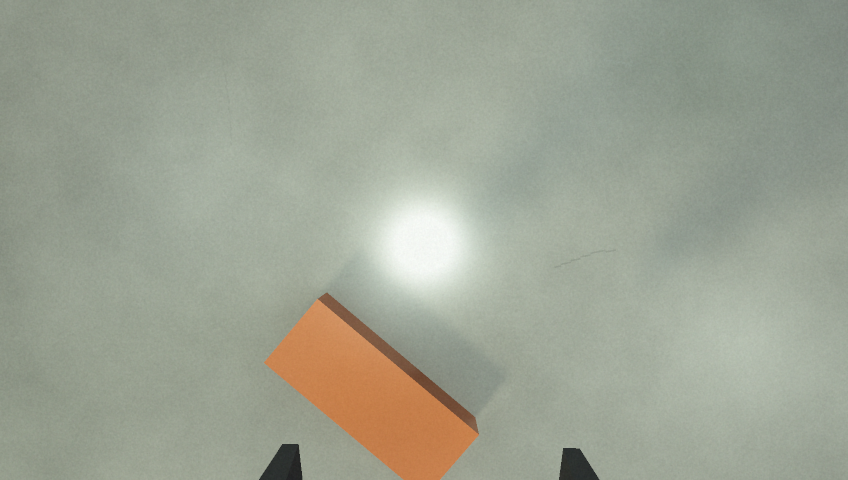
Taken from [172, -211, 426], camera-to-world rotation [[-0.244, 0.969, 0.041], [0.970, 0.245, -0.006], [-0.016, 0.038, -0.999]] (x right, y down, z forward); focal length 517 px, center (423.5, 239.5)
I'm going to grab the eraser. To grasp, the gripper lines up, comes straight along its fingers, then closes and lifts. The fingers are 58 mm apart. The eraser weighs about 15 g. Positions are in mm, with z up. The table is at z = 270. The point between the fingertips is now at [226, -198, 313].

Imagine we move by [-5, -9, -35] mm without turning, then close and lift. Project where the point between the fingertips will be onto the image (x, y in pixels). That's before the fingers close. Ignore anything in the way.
[403, 383]

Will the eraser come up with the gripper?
No

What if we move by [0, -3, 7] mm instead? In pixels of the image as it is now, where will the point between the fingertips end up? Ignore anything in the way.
[414, 478]

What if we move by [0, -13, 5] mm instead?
[370, 461]

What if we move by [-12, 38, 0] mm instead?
[610, 455]

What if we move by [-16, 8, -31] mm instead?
[471, 365]
